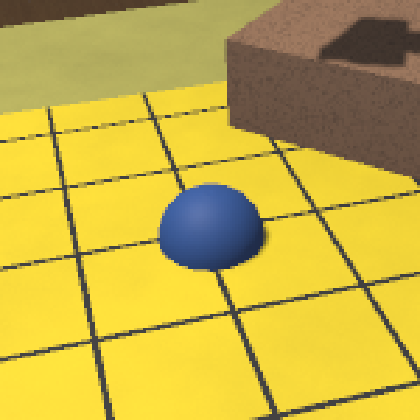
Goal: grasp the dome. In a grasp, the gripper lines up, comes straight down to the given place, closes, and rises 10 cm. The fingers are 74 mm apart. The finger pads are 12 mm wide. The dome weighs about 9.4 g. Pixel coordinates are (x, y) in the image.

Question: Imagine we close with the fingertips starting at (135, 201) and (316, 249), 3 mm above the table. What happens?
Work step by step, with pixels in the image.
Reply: Way in: clear.
The fingers overlap it by 16 mm from their tips.
Width at the pads: 38 mm
Once gripped, the pads press on it about 15° from head-on.
Weight: about 9.4 g
Center of mass: (210, 220), 5 mm horizontally from the middle of where it's gripped
The pads can hold that.
Answer: It's held firmly, and lifts cleanly.
